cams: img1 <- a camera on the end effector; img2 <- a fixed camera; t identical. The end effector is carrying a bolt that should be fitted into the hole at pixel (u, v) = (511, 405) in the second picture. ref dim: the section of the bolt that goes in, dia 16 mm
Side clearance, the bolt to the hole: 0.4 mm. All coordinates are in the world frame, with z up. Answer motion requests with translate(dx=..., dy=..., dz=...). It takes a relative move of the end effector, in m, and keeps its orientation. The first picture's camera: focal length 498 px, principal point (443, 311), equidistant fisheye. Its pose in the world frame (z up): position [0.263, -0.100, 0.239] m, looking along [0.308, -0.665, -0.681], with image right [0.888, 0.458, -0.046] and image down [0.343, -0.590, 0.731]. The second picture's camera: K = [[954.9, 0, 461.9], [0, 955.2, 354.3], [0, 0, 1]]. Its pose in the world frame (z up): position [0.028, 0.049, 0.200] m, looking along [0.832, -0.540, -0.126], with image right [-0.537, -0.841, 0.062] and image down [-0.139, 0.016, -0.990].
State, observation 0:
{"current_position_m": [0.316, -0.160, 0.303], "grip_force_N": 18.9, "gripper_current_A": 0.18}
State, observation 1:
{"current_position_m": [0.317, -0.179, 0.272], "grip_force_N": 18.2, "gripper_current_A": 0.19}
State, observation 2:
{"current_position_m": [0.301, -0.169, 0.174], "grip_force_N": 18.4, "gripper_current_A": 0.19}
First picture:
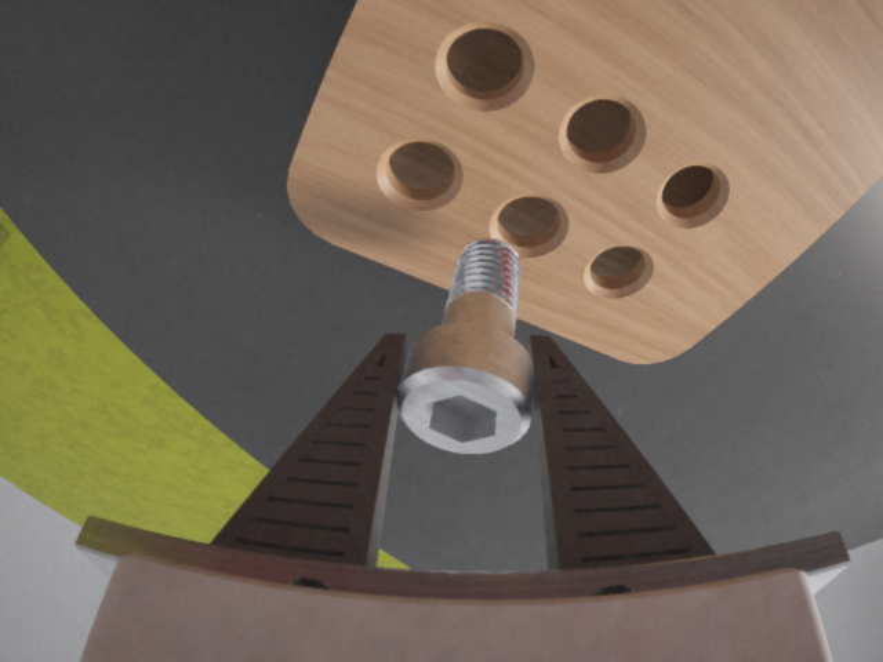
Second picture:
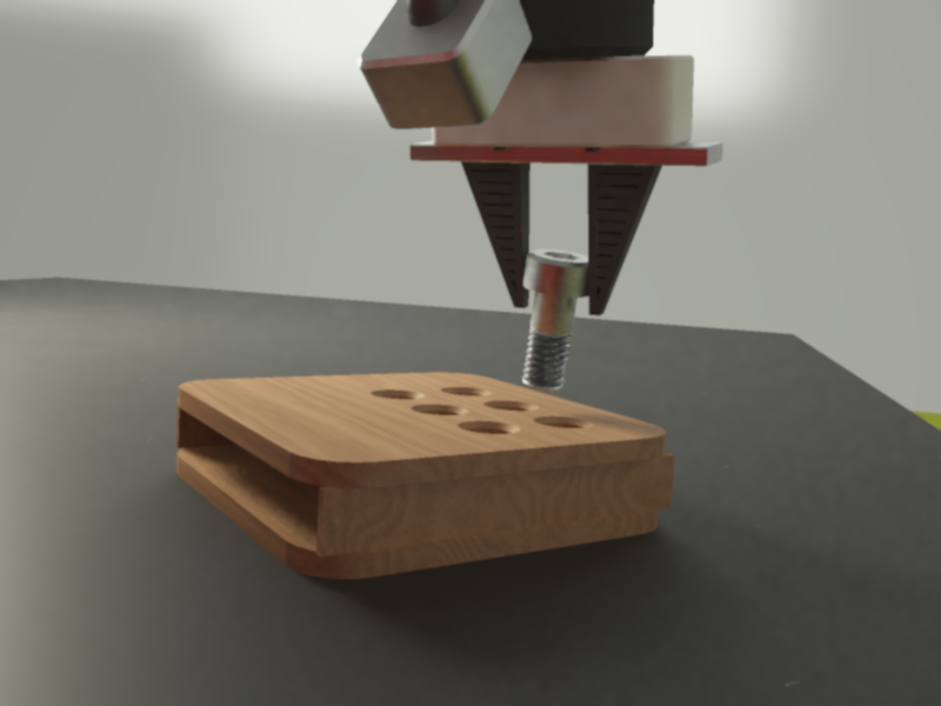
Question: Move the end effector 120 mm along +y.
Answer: translate(dx=0.000, dy=0.120, dz=0.000)
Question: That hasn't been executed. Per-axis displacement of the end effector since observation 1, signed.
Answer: [-0.016, 0.010, -0.098]
